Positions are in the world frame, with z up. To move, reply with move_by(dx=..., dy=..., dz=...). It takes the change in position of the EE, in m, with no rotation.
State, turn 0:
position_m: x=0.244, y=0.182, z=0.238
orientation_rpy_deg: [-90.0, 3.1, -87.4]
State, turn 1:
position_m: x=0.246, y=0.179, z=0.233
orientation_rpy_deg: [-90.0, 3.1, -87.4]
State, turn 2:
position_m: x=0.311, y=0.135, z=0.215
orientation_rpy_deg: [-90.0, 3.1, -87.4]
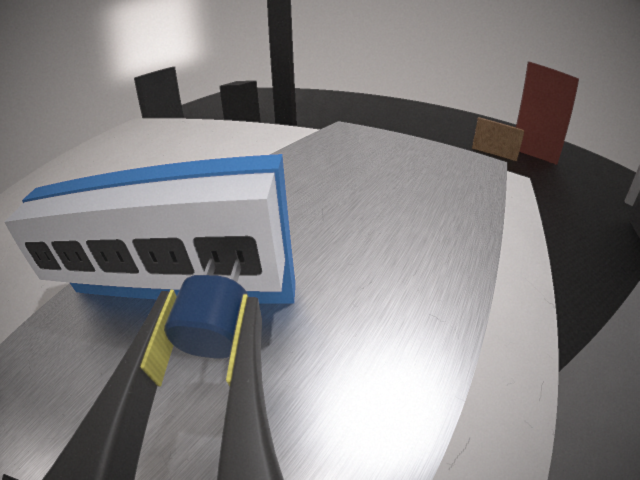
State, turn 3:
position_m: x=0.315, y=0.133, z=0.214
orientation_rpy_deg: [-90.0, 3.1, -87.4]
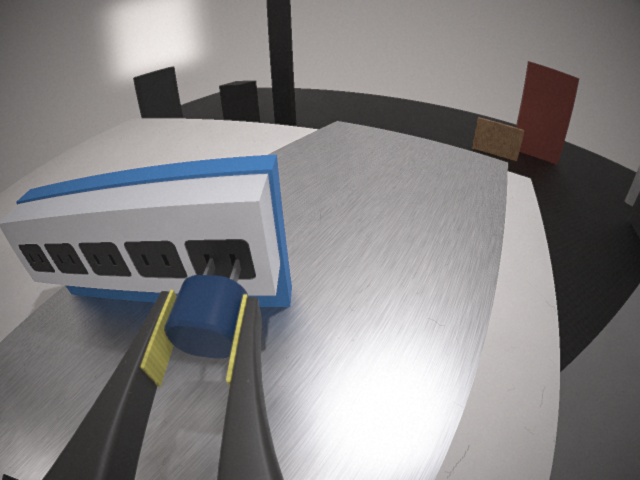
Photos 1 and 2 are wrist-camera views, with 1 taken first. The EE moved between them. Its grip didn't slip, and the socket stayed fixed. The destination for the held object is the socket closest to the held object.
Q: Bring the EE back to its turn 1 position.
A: move_by(dx=-0.069, dy=0.046, dz=0.019)
